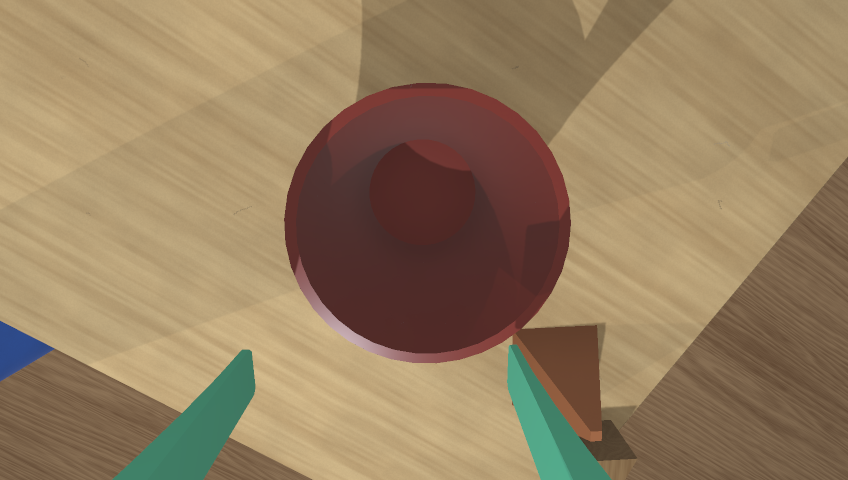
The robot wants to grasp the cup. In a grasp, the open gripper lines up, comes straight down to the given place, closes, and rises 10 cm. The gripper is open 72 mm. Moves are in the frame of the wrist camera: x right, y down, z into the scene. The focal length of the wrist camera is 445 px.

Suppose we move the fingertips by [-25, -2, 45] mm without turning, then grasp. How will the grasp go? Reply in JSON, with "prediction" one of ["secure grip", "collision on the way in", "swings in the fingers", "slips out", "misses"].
{"prediction": "collision on the way in"}

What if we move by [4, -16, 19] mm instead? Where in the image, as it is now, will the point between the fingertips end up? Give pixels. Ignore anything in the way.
[399, 300]

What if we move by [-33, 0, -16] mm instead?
[242, 385]

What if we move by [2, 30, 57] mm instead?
[399, 399]

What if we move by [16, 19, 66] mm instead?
[433, 366]

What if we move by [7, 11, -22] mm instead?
[403, 442]

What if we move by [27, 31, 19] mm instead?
[468, 443]

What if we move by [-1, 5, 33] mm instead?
[386, 353]

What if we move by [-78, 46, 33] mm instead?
[172, 470]
